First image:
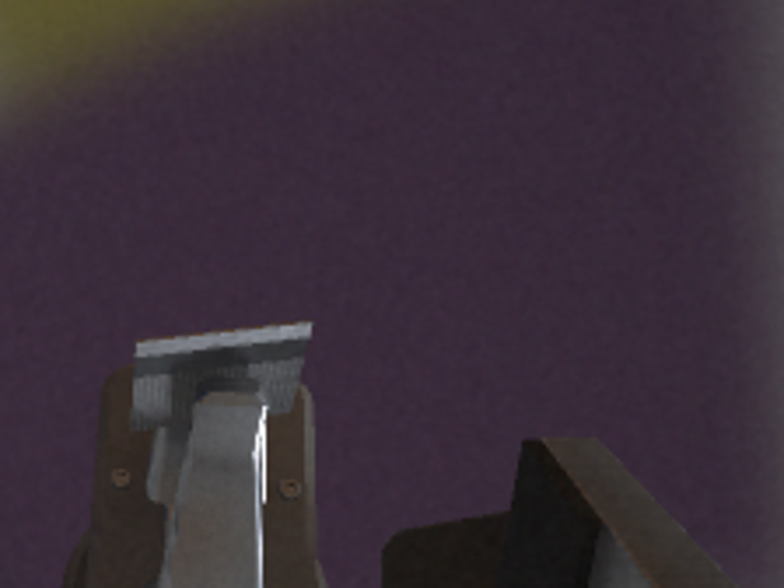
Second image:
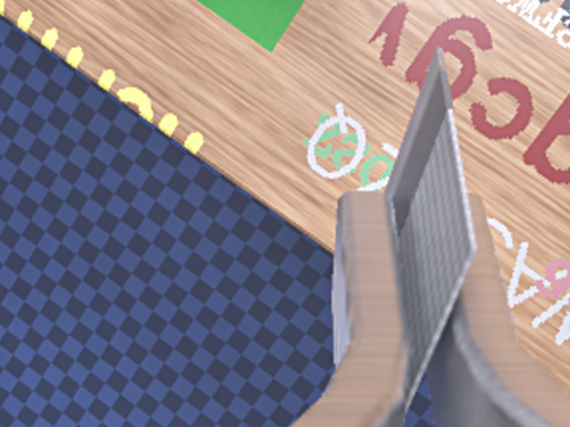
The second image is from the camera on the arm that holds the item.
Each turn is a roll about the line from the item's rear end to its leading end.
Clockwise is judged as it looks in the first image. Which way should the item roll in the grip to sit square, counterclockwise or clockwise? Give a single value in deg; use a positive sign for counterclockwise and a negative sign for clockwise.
-12.1

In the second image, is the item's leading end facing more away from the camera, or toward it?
Away

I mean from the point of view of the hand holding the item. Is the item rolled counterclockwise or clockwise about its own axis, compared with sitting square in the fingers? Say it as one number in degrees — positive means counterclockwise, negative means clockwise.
-12.1

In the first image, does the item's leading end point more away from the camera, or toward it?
Toward

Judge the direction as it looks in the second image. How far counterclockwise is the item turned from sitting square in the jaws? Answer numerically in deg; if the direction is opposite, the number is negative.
-12.1
